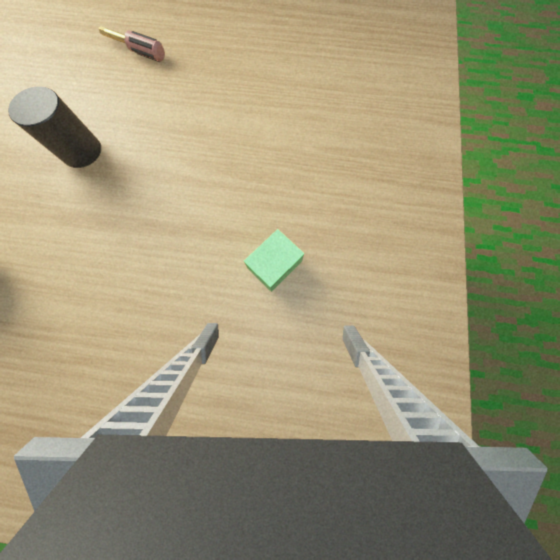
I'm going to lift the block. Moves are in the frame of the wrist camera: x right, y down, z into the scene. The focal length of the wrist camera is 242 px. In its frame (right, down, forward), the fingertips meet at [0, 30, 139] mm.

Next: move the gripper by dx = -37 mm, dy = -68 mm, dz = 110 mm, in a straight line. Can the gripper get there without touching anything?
No
